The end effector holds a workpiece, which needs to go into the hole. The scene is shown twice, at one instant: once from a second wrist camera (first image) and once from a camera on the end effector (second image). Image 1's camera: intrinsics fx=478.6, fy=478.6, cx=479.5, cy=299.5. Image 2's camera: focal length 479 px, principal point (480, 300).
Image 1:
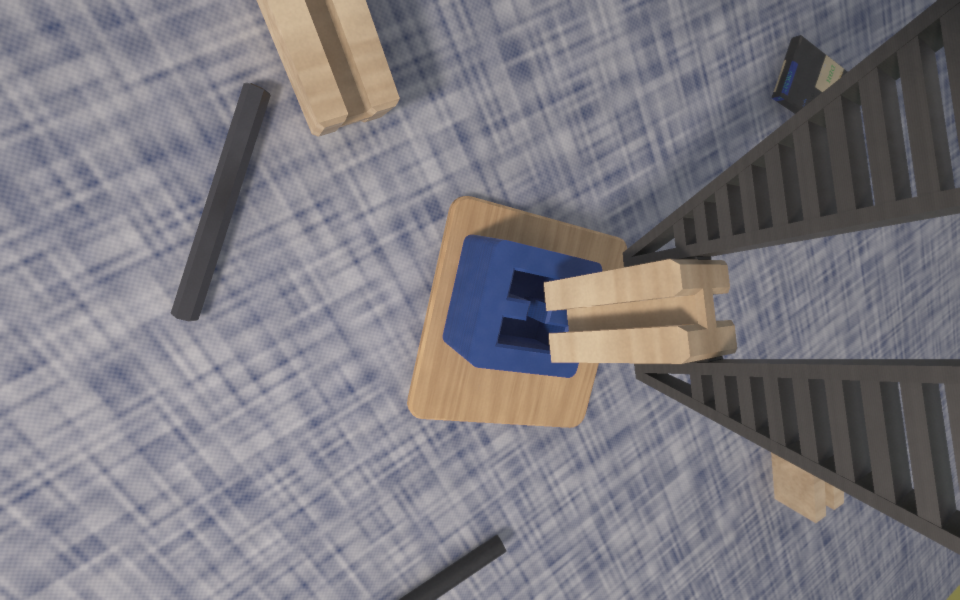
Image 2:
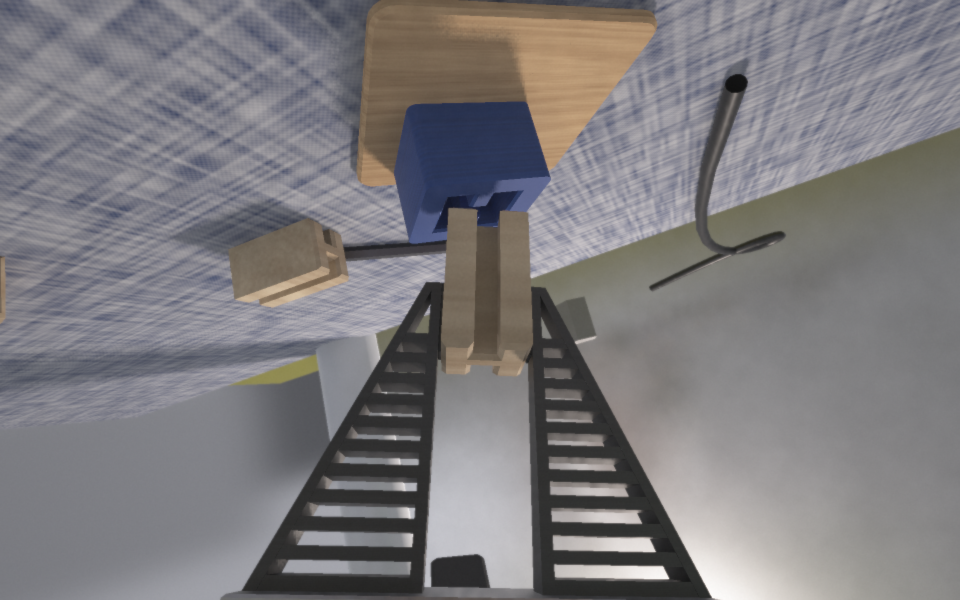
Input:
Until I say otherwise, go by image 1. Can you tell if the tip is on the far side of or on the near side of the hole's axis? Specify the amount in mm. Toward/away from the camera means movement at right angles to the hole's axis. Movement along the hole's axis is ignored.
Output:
far side, 5.3 mm
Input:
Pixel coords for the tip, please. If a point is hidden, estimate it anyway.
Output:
(572, 320)
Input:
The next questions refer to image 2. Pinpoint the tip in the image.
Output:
(485, 230)
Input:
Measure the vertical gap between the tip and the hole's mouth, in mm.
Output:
8.1 mm
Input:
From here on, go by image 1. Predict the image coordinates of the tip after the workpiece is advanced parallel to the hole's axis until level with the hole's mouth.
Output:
(556, 313)
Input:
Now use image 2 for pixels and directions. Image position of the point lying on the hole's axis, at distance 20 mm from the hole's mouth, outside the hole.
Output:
(492, 277)
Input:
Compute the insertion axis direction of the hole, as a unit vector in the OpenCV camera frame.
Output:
[-0.24, -0.94, 0.23]
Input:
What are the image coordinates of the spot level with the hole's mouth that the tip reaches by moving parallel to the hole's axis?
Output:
(478, 203)
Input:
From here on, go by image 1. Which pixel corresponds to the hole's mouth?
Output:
(539, 313)
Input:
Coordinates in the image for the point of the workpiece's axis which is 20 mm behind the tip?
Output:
(634, 314)
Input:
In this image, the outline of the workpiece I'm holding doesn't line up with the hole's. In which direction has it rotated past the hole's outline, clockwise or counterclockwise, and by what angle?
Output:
Counterclockwise, 11°.
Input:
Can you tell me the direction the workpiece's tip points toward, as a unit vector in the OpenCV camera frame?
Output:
[-0.57, 0.10, 0.81]
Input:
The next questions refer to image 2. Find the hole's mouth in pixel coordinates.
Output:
(475, 212)
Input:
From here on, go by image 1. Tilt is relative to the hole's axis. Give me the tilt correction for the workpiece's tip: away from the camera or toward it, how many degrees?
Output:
Away from the camera, 6°
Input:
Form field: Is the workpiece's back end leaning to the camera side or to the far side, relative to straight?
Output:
The back end leans 6° to the far side.
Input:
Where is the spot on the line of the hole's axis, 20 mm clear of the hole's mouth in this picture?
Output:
(580, 330)
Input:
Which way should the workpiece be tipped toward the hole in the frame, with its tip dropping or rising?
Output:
rising
